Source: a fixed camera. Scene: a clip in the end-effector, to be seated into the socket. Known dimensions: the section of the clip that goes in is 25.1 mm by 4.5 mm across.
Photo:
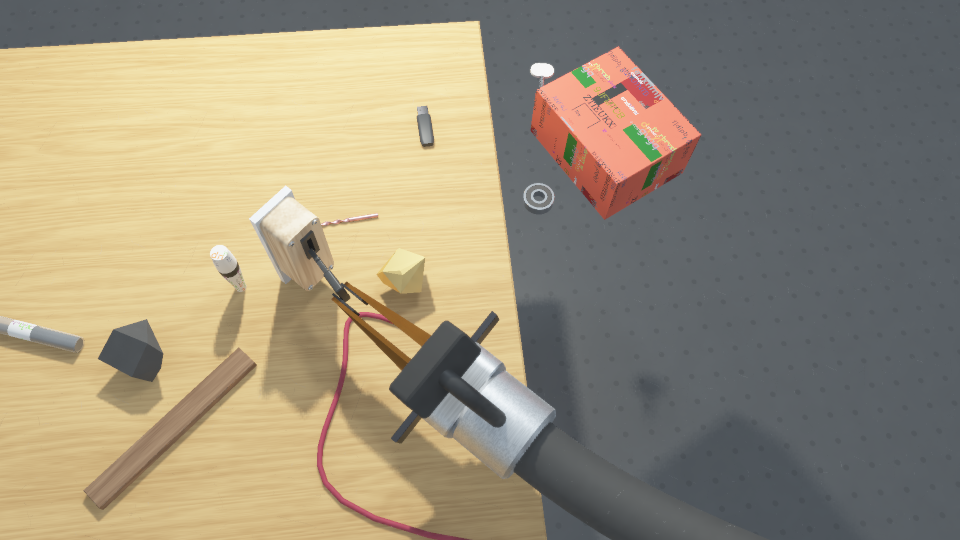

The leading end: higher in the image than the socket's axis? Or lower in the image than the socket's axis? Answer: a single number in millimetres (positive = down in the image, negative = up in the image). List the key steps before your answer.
Leading end at [313, 254], socket at [311, 246]
Gap along the axis ≈ 3.2 mm
Pushed straight in, it lands at [311, 252]
Its miss has a component of 5.0 px down in the image
Scale that way ≈ 1.13 px/mm
Offset = 5.0 / 1.13 = 4.4 mm
Answer: +4.4

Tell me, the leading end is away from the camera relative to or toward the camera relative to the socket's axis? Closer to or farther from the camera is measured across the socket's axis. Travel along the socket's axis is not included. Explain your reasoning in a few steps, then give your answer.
Leading end at [313, 254], socket at [311, 246]
Gap along the axis ≈ 3.2 mm
Pushed straight in, it lands at [311, 252]
Its miss has a component of 3.8 px away from the camera
Scale that way ≈ 0.5 px/mm
Offset = 3.8 / 0.5 = 7.6 mm
Answer: away

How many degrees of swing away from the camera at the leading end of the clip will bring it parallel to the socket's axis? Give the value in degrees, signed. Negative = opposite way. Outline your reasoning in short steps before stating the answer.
If it were straight, the clip would be seen about 65° from end-on
It's seen about 62° from end-on
Its tail end leans 65 - 62 = 3° toward the camera, so its leading end points away from the camera
Answer: -3

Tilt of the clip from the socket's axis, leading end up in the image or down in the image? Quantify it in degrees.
13° up
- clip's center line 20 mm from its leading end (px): [325, 270]
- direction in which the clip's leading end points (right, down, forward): [-0.60, -0.73, 0.34]
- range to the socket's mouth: 68.1 cm
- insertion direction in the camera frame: [-0.77, -0.58, 0.25]
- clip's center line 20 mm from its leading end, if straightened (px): [329, 267]
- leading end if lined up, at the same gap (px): [313, 248]
